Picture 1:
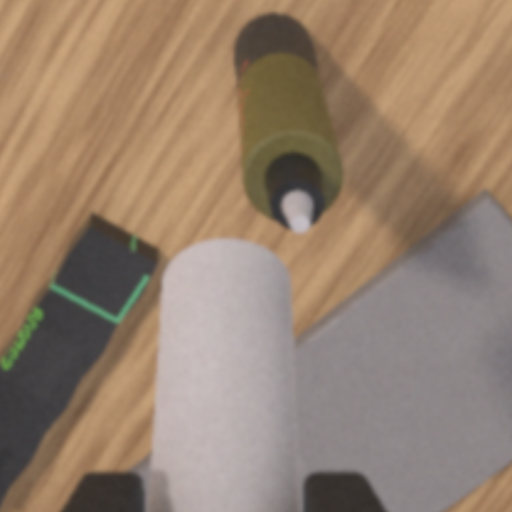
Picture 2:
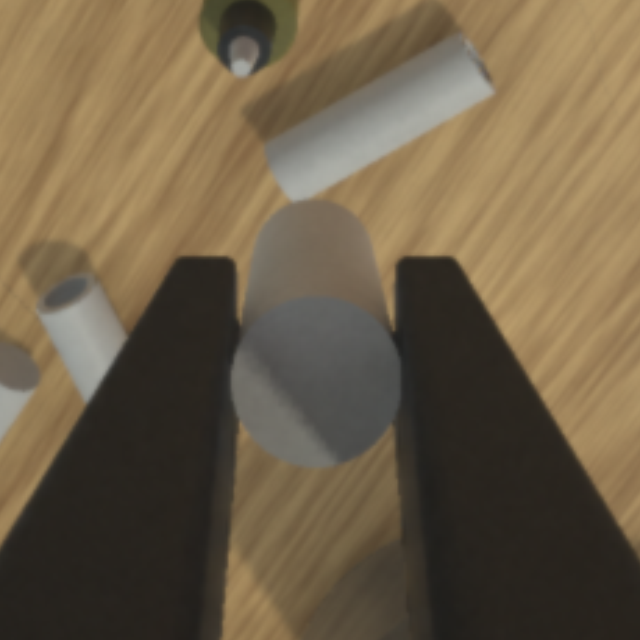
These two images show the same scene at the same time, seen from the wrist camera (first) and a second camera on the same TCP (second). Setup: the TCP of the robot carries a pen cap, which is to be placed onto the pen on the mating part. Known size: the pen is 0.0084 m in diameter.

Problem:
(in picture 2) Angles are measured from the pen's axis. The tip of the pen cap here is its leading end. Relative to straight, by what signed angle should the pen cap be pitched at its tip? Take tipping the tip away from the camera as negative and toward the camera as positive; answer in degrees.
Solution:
+18°
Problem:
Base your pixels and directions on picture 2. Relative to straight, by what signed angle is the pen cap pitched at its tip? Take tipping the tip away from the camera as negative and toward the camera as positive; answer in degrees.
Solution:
-18°
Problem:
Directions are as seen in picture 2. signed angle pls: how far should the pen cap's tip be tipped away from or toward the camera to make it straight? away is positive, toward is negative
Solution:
-18°
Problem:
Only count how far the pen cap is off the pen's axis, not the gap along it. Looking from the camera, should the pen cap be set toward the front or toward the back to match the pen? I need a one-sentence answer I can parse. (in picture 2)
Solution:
It should be set toward the front.
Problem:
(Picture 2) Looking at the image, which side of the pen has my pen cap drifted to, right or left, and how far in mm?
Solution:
Right, 11.0 mm
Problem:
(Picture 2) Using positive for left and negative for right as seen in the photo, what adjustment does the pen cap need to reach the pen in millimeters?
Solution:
+11.0 mm
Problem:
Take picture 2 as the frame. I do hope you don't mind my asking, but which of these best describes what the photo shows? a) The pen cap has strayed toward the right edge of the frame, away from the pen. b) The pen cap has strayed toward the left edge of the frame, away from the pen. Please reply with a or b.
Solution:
a
